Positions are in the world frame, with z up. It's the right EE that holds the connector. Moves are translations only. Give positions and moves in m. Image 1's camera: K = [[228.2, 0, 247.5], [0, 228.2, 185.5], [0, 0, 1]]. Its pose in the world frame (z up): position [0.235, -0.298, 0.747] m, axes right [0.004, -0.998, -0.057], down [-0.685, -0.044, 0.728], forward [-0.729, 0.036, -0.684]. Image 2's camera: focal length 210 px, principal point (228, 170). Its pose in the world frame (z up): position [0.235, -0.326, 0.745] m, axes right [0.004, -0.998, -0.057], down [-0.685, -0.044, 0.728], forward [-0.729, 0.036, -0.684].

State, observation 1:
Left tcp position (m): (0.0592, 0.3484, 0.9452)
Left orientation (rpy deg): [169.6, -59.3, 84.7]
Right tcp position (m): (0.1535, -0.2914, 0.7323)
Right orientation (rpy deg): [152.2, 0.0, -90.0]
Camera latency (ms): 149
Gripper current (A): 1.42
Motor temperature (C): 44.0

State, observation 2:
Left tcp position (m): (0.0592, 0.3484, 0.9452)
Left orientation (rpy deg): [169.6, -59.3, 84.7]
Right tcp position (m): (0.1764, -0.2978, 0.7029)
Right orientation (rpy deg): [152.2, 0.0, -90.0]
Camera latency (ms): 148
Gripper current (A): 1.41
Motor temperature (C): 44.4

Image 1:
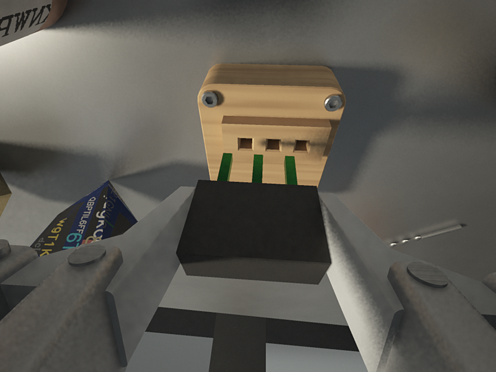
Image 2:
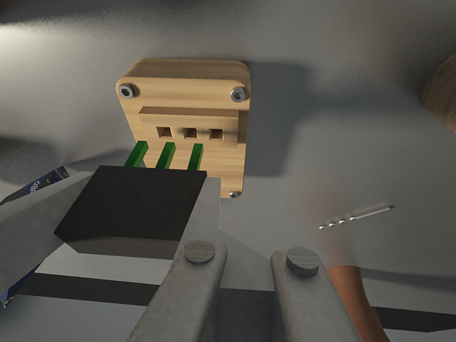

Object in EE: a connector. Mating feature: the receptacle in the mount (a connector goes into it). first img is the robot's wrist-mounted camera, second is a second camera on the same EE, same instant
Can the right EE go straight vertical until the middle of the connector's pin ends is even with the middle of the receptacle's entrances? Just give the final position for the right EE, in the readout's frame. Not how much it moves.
(0.1764, -0.2978, 0.6927)
